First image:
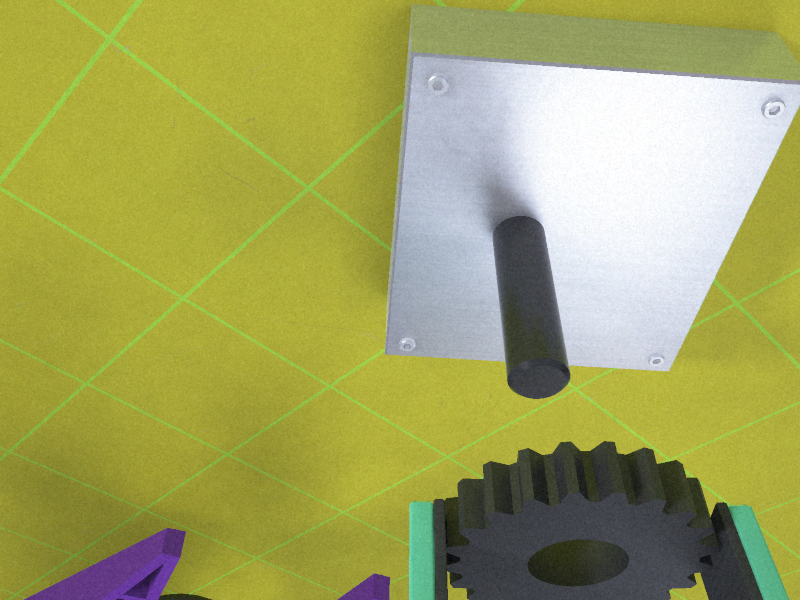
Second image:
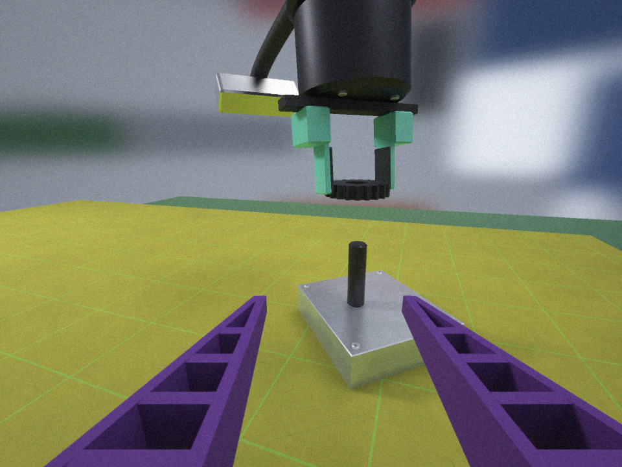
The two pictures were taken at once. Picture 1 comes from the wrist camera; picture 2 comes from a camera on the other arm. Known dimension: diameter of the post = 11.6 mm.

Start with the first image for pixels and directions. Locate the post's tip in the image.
(539, 382)
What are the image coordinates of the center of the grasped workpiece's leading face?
(570, 515)
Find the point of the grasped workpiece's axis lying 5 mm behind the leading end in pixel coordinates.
(575, 545)
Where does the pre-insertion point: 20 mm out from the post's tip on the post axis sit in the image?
(552, 477)
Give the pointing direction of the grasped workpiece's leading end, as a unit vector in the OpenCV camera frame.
[0.02, -0.70, 0.71]
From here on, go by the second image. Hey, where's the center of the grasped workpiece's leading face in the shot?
(356, 195)
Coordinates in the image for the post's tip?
(357, 243)
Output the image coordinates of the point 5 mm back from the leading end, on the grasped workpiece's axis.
(356, 187)
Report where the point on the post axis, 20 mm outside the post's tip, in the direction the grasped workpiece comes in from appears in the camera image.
(359, 212)
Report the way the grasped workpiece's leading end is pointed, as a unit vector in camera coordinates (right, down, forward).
[0.01, 0.96, 0.28]
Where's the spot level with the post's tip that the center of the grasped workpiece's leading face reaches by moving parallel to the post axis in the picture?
(355, 241)
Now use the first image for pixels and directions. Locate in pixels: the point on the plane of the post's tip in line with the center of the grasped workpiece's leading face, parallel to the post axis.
(547, 366)
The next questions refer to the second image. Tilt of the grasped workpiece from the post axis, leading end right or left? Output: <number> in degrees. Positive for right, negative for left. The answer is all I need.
0.0
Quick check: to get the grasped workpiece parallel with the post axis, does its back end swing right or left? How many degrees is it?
0.0°
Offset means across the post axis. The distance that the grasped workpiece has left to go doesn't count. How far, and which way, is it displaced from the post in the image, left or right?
1.9 mm left
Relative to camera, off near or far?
Far
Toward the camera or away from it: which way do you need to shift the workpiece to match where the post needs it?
Toward
